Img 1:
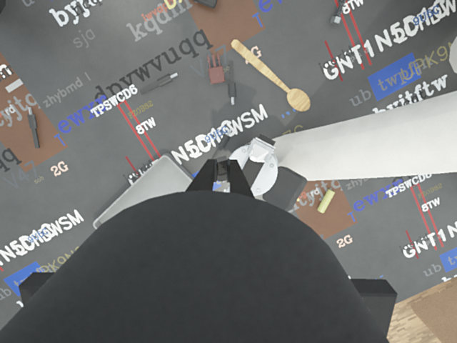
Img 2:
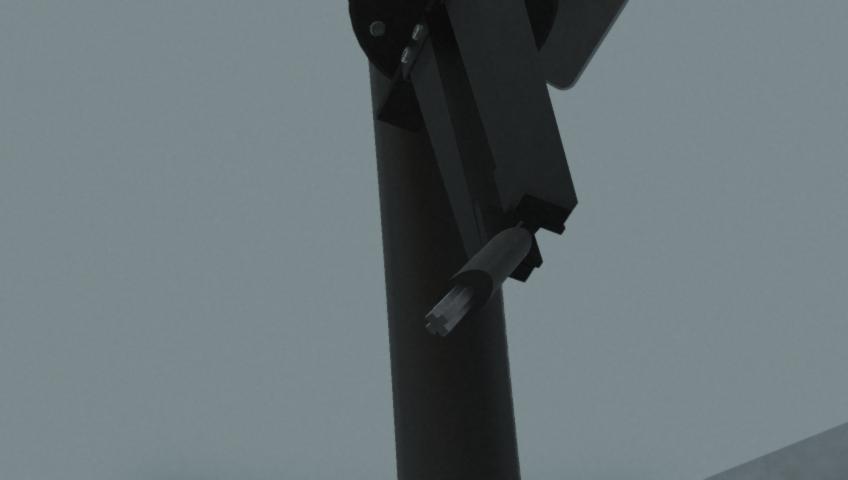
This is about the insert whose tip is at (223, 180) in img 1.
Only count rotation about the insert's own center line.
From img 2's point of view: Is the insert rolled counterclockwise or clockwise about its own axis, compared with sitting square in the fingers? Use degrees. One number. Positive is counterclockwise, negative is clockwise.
-17

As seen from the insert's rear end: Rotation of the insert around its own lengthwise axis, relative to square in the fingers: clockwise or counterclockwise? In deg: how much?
17° counterclockwise

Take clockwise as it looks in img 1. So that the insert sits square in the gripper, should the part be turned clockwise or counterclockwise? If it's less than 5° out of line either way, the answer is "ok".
Clockwise
